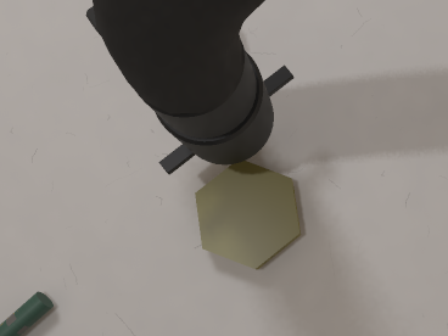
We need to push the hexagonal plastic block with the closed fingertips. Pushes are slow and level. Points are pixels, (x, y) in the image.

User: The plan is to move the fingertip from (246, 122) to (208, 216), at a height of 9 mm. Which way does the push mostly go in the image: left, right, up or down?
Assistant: down

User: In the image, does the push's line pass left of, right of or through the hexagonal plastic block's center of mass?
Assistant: Left of it

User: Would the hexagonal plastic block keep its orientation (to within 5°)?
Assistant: No
